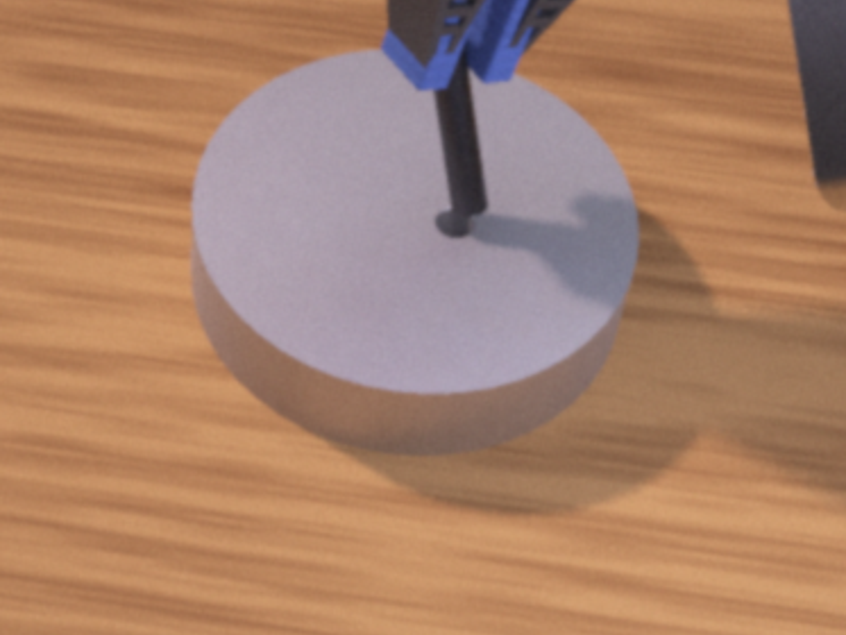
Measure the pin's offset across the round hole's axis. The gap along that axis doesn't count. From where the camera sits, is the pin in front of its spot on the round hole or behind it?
behind

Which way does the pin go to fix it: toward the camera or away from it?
Toward the camera, 1 mm.

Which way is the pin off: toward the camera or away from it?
Away from the camera, 1 mm.

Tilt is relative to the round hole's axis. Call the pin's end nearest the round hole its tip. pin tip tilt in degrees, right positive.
16

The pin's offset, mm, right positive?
2 mm

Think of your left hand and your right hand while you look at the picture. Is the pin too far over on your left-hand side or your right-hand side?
It's too far over on the right-hand side.

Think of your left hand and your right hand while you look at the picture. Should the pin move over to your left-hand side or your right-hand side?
It should move over to the left-hand side.

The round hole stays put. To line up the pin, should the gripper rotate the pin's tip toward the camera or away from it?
Rotate the tip 23° away from the camera.

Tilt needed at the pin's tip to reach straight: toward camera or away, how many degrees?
Away, 23°
